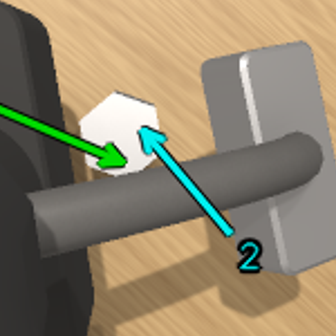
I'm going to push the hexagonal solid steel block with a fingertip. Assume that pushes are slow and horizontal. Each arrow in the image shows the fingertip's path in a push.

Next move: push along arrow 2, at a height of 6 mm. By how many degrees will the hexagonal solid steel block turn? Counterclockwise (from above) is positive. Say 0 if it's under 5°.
33
